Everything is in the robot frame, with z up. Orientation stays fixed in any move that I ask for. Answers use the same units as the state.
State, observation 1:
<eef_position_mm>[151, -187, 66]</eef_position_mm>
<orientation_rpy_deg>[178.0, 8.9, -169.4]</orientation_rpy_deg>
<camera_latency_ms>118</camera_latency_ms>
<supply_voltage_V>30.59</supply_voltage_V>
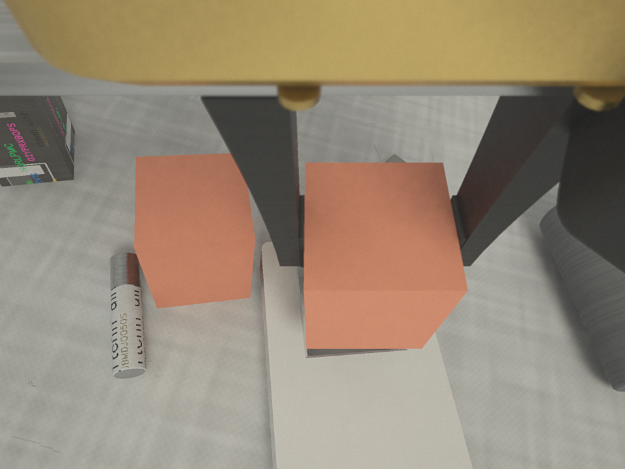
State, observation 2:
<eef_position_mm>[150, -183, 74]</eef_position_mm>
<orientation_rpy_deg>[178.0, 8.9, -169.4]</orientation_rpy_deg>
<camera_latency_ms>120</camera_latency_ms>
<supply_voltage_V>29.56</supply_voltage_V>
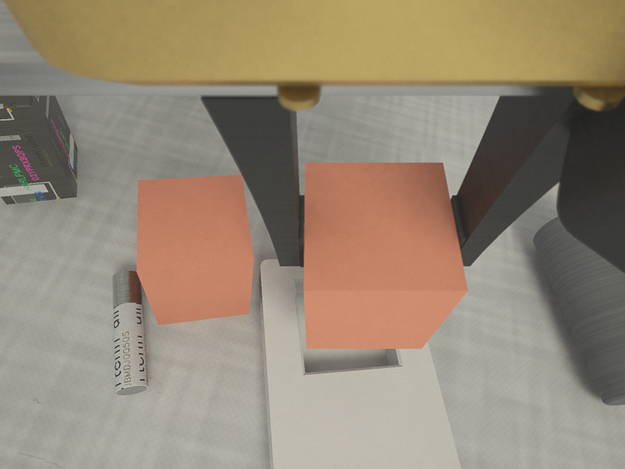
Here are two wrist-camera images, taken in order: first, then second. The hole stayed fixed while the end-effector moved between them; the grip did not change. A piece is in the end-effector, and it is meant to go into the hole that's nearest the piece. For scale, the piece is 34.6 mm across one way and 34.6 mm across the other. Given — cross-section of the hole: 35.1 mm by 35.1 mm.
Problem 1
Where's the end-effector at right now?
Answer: [150, -183, 74]

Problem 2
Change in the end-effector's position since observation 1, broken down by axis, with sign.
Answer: [-1, 4, 8]

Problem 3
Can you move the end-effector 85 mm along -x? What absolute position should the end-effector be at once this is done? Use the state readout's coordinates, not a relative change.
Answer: [65, -183, 74]
